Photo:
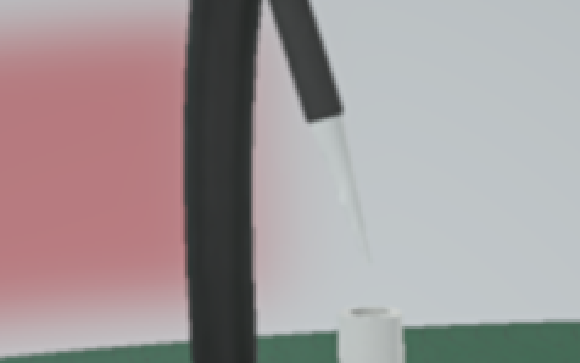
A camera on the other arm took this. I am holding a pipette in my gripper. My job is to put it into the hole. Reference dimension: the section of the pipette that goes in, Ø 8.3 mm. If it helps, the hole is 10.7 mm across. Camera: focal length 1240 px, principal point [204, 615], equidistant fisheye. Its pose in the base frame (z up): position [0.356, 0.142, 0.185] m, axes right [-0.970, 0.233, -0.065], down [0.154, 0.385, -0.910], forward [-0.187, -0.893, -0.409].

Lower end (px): [368, 263]
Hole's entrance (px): [369, 311]
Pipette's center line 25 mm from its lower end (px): [341, 169]
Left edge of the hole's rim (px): [348, 312]
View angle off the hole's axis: 79.5 deg
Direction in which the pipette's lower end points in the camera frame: [0.29, 0.90, 0.33]

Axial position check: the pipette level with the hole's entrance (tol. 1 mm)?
No
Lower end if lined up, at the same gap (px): [368, 264]
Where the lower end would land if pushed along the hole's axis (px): [370, 311]

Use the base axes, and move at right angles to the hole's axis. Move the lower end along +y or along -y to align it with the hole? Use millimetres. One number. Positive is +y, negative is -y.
0.8

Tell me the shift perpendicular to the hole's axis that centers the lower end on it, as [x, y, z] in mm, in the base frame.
[0.4, 0.8, 0.0]

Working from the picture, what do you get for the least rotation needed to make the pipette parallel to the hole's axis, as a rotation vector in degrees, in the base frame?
[-7, -12, 0]

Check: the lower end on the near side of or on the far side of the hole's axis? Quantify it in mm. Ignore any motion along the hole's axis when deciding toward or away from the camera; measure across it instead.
Can't tell exactly from this view: probably between 6.0 mm to the near side and 9.0 mm to the far side. A closer look or another angle would help.

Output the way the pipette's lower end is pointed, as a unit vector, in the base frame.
[-0.21, 0.12, -0.97]

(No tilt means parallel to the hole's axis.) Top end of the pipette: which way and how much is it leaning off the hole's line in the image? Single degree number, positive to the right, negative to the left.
-13.8°

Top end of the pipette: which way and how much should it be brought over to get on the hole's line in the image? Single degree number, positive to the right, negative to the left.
13.8°
